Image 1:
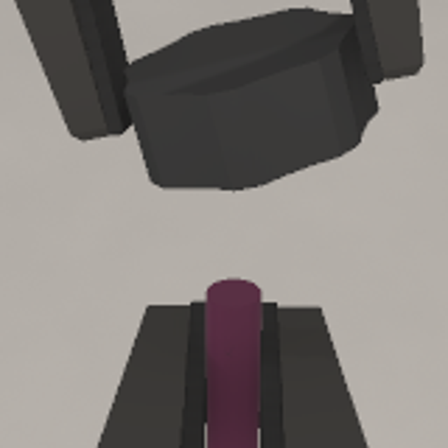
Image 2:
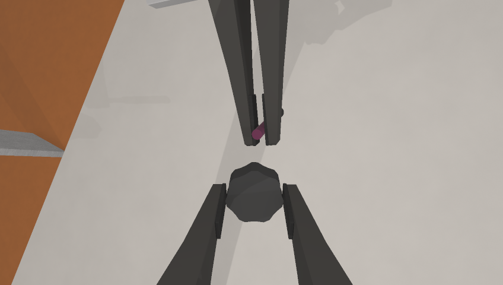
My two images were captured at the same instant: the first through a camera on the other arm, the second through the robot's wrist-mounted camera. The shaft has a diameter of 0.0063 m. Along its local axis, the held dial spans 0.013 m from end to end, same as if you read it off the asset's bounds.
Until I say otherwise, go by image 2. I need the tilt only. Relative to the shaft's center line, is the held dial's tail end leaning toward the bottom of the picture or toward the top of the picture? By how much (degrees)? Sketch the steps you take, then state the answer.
Leading end at [254, 187]
10 mm back along its center line: [254, 195]
If it were straight, that would be at [250, 194]
The difference has a component of 0.1 px toward the bottom of the picture
At about 1.55 px/mm, that's 0.1 / 1.55 = 0.1 mm
Its tail end leans asin(0.1 / 10) = 1° that way, so its leading end points toward the top of the picture
So: down, 1°
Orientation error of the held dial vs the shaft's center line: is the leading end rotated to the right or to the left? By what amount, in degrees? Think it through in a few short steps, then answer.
Leading end at [254, 187]
10 mm back along its center line: [254, 195]
If it were straight, that would be at [250, 194]
The difference has a component of 4.3 px to the right
At about 1.68 px/mm, that's 4.3 / 1.68 = 2.6 mm
Its tail end leans asin(2.6 / 10) = 15° that way, so its leading end points to the left
So: left, 15°
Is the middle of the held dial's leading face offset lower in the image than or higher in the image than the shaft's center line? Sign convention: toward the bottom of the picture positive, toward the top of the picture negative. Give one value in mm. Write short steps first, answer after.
Leading end at [254, 187], shaft at [256, 134]
Gap along the axis ≈ 5.8 mm
Pushed straight on, it lands at [256, 183]
Its miss has a component of 48.5 px toward the bottom of the picture
Scale that way ≈ 1.51 px/mm
Offset = 48.5 / 1.51 = 32.1 mm
So: +32.1
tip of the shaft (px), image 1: [233, 292]
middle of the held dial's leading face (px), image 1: [260, 139]
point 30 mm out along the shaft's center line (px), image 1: [235, 42]
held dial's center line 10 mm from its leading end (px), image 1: [242, 72]
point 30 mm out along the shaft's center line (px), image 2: [242, 150]
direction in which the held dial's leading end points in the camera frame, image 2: [0.01, -0.30, 0.95]
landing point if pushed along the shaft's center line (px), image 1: [259, 177]
